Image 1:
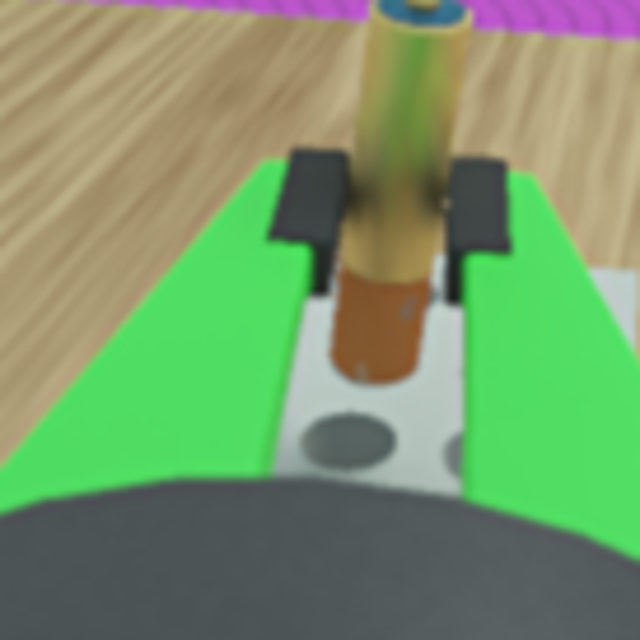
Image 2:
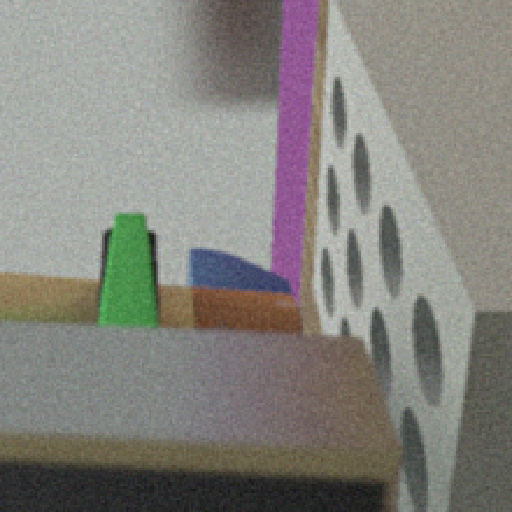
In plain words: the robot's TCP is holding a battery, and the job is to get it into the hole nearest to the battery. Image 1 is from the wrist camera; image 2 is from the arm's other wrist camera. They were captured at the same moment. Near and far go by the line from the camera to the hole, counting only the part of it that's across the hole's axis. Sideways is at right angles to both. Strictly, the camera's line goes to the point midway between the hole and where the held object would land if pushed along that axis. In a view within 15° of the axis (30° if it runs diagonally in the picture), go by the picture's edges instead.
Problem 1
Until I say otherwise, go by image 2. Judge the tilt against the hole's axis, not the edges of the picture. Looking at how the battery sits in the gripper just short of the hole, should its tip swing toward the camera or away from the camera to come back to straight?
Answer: Its tip should swing 7.4° toward the camera.
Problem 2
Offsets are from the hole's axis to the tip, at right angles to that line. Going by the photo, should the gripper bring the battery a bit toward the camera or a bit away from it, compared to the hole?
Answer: A bit away from the camera, 3 mm.
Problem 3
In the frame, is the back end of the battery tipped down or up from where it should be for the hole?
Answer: up
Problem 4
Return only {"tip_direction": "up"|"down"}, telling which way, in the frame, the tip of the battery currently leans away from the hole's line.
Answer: {"tip_direction": "down"}
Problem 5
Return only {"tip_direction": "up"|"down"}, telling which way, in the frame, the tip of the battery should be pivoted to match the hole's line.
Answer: {"tip_direction": "up"}
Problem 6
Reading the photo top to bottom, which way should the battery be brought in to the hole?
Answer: Toward the bottom
